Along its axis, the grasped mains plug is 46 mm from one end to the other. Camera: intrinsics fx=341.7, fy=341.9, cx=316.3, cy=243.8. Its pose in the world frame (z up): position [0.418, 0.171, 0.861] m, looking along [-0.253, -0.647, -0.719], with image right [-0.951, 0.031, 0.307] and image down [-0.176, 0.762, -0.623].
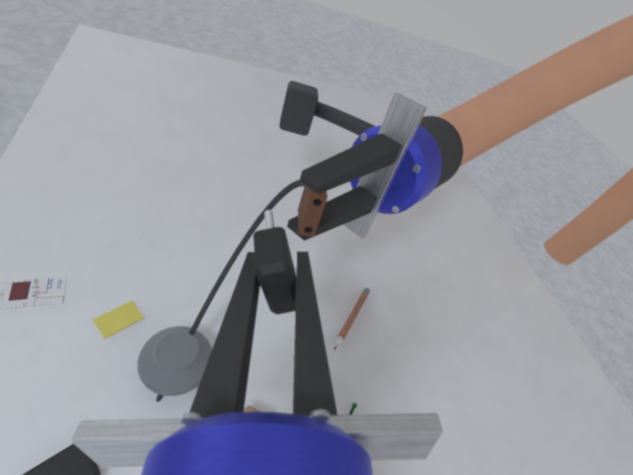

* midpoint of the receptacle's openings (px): [312, 216]
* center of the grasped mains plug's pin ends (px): [272, 225]
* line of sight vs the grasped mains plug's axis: 43 degrees
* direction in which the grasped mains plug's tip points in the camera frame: [-0.17, -0.71, 0.68]
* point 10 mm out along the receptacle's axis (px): [313, 228]
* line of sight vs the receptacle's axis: 38 degrees
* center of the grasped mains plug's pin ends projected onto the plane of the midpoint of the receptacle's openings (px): [272, 223]
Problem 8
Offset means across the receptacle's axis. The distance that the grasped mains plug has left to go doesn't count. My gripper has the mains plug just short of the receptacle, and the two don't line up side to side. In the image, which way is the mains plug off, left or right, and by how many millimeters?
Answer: Left, 22 mm
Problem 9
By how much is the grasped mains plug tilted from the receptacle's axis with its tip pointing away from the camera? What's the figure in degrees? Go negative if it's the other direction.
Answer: -4
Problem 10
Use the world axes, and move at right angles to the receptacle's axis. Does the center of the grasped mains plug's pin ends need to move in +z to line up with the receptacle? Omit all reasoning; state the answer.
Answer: yes
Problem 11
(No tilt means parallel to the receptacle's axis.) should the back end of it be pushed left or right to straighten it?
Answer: left
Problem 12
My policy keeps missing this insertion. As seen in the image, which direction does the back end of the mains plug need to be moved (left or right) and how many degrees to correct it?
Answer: Left, 5 degrees
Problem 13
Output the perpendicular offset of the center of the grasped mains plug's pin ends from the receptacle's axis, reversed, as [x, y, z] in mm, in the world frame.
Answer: [-20.0, -1.3, 9.5]
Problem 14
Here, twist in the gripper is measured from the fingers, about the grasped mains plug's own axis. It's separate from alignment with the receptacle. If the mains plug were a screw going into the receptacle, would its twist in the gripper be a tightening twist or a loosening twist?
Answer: It would be a loosening twist of 7 degrees.
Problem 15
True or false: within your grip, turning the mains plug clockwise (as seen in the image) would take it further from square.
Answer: False
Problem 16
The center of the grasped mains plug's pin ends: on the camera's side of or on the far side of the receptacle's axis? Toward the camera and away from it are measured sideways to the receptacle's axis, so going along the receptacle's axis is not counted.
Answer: far side
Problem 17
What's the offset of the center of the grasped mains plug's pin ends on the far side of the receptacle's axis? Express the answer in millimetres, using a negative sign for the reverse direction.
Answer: 4
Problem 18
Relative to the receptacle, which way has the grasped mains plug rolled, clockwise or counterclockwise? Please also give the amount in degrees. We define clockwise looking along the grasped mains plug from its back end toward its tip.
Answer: counterclockwise, 22 degrees
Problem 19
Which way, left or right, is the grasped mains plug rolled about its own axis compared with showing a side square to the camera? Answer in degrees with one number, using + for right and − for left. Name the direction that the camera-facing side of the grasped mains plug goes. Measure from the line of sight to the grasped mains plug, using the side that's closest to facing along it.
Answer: -7
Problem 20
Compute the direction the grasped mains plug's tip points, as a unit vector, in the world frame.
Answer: [0.11, -0.99, -0.10]
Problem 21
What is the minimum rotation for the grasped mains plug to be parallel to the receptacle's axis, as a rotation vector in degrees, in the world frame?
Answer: [2, 1, -6]
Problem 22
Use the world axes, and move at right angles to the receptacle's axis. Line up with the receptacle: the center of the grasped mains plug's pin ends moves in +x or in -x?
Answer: -x
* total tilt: 7 degrees
